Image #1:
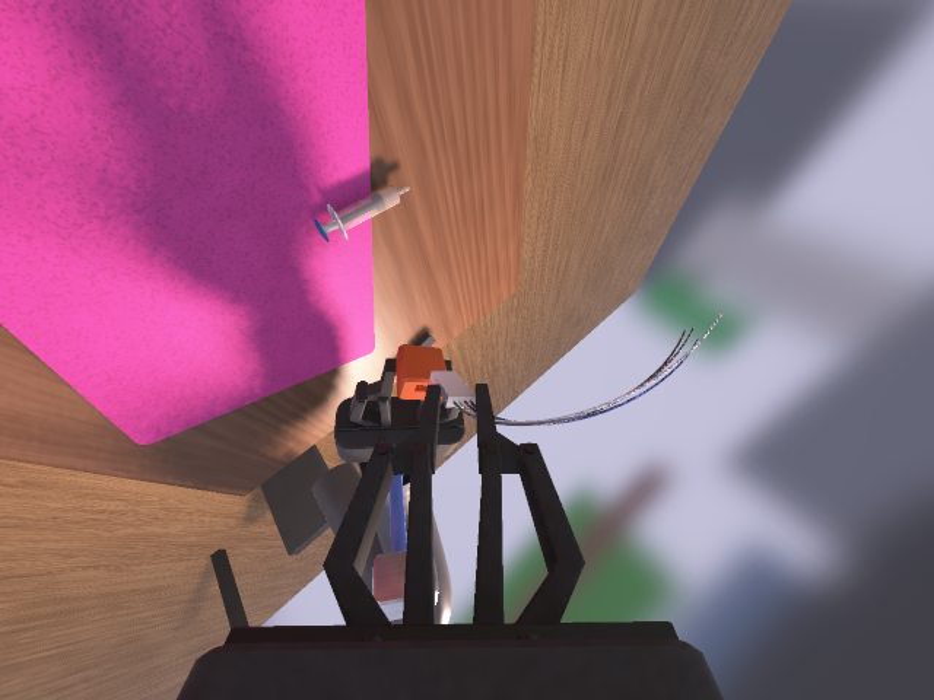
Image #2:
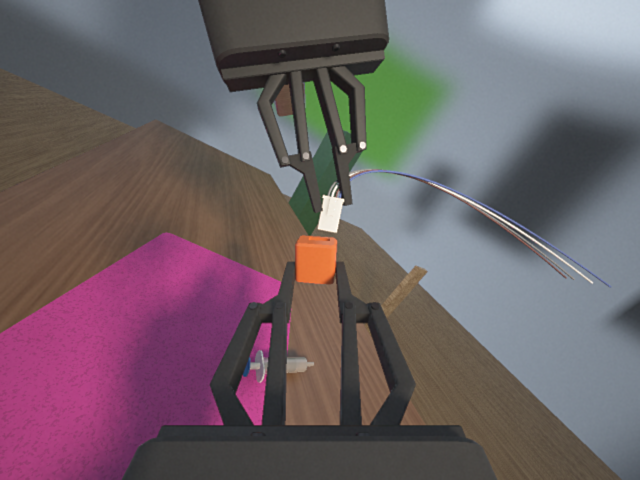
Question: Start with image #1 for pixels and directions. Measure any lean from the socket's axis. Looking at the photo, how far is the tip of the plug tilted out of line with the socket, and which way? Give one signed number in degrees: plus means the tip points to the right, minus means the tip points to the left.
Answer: -14°

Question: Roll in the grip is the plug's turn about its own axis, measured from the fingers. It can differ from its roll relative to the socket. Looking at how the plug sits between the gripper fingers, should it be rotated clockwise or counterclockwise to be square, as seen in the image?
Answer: Counterclockwise

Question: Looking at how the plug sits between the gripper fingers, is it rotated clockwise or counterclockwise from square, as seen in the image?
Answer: Clockwise

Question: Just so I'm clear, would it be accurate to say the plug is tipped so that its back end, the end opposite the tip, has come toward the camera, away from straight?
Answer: Yes

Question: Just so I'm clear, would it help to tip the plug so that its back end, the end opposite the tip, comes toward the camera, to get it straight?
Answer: No

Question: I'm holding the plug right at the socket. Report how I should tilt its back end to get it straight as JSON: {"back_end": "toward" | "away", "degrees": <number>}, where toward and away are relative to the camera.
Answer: {"back_end": "away", "degrees": 14}

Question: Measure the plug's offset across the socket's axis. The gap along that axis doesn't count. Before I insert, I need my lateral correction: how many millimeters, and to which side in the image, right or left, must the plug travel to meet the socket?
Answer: 9.7 mm, left

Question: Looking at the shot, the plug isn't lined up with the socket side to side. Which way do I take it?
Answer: Left

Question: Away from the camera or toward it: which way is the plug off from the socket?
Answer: toward
